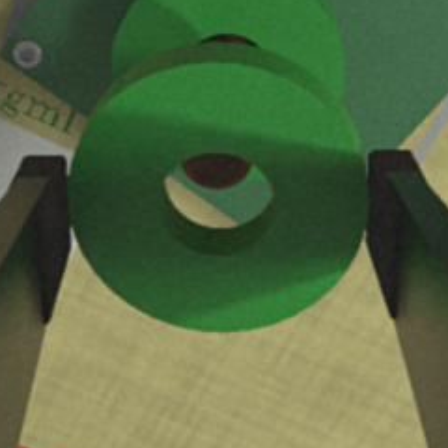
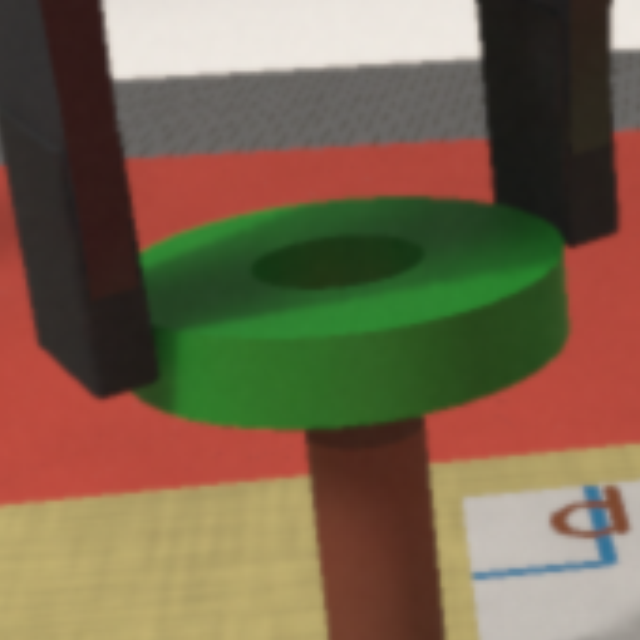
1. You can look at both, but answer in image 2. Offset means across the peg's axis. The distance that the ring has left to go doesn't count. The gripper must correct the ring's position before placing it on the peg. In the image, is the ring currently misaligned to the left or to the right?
To the left
